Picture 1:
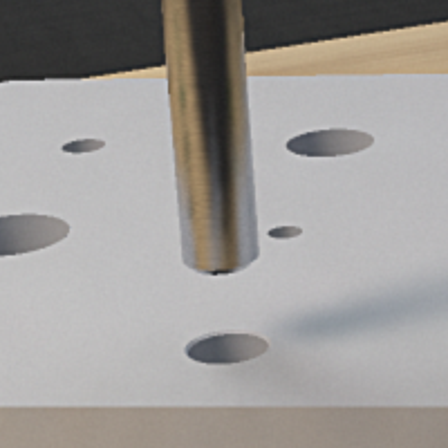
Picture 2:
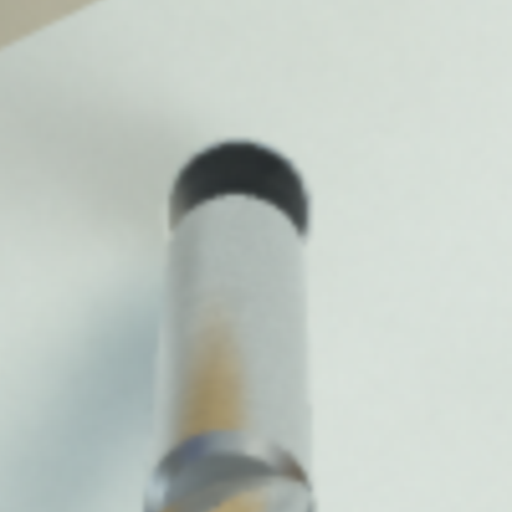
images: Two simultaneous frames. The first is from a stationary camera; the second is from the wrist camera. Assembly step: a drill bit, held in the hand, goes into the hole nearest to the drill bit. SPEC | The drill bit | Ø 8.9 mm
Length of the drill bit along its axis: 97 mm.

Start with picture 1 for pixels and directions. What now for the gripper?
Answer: It's lined up and straight, so guide it straight in.
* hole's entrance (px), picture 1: (228, 346)
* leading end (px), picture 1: (221, 263)
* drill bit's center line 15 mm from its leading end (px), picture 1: (211, 138)
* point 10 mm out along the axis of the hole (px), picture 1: (222, 265)
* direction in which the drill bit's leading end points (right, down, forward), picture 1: [0.05, 0.97, 0.22]
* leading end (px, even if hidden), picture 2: (235, 260)
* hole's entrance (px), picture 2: (237, 214)
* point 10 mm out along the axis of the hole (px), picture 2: (236, 260)
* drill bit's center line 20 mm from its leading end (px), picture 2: (233, 365)
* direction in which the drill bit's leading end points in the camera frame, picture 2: [0.00, -0.52, 0.85]
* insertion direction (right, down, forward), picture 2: [0.00, -0.52, 0.85]
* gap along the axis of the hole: 10 mm
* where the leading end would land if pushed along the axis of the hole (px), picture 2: (237, 213)
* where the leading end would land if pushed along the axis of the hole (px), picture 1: (227, 346)
